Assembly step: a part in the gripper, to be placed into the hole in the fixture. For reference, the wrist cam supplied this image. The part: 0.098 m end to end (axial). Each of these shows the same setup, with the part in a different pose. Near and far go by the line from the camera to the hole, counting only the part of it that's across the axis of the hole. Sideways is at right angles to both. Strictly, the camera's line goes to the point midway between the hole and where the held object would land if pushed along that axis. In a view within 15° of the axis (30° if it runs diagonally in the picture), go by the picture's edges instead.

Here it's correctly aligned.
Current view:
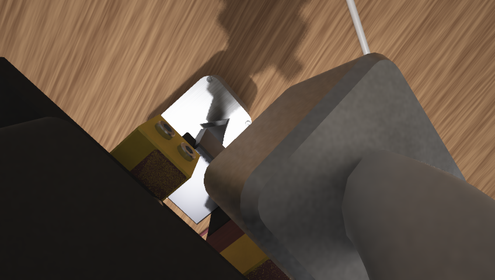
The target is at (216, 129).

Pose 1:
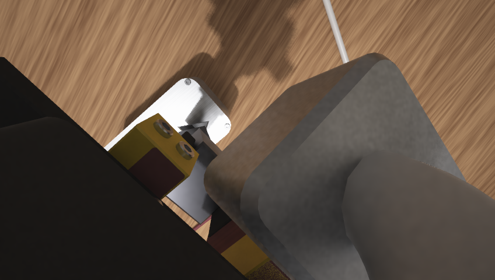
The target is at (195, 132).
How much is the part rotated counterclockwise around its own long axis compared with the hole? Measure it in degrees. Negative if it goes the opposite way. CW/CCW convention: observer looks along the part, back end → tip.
1
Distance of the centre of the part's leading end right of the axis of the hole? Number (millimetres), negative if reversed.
-0.3
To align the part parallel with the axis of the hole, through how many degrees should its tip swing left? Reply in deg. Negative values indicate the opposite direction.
-7
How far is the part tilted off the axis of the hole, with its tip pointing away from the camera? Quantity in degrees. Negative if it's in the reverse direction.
4
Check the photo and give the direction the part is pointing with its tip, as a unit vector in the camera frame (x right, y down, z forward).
[-0.24, -0.25, 0.94]

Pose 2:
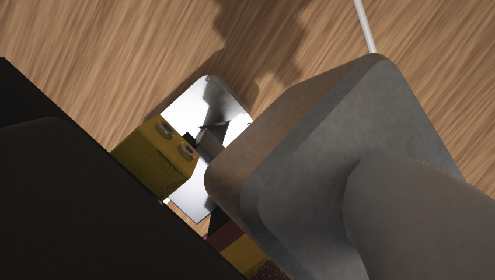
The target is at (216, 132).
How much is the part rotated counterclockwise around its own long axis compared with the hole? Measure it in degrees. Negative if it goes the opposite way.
0
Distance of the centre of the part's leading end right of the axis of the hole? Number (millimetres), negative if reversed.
-0.7
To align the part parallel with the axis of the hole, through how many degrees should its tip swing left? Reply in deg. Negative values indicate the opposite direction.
0
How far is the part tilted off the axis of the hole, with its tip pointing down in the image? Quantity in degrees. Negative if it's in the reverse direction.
0
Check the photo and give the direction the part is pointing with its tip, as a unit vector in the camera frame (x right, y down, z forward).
[-0.04, -0.27, 0.96]

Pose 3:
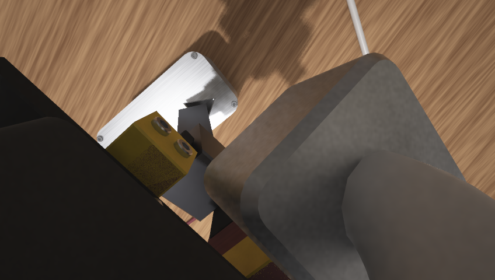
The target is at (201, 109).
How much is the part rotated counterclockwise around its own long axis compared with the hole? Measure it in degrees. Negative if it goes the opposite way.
2
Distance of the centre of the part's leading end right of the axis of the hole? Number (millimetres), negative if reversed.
-3.8
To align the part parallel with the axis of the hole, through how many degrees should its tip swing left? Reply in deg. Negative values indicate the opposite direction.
-10
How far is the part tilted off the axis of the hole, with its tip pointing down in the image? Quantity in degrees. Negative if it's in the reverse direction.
-11
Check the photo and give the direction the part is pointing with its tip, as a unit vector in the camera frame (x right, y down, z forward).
[-0.22, -0.45, 0.87]

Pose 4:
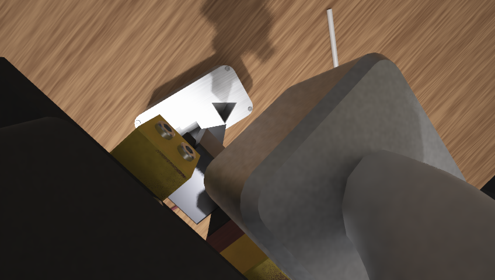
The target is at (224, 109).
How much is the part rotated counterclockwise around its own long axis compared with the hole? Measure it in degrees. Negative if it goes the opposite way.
11
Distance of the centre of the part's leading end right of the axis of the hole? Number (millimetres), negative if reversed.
-16.8
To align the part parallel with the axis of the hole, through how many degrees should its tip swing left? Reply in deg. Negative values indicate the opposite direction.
10
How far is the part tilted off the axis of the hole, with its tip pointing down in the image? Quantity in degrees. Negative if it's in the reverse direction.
1
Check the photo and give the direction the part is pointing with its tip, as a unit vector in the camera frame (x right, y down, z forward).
[-0.04, -0.27, 0.96]

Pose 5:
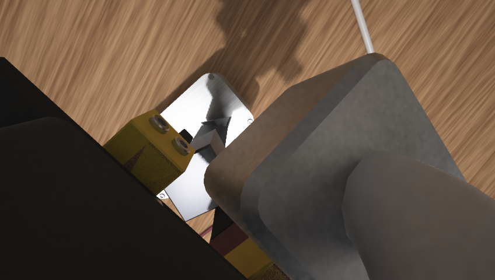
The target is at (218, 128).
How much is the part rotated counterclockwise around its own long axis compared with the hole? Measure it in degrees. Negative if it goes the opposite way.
-14
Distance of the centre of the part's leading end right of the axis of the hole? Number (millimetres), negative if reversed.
-2.1
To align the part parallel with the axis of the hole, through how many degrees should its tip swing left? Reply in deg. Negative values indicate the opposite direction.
0
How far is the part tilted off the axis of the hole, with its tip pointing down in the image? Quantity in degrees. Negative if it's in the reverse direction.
0
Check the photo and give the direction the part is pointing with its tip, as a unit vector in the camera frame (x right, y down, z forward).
[-0.04, -0.27, 0.96]

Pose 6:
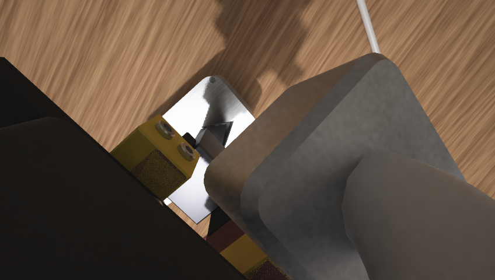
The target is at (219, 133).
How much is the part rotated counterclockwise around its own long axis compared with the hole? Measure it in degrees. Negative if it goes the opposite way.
0
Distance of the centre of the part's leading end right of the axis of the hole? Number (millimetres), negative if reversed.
-3.6
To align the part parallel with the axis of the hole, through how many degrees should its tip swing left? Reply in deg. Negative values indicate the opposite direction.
0
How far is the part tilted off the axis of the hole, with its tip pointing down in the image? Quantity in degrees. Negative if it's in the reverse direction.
0
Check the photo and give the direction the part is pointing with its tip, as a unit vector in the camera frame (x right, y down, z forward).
[-0.04, -0.27, 0.96]
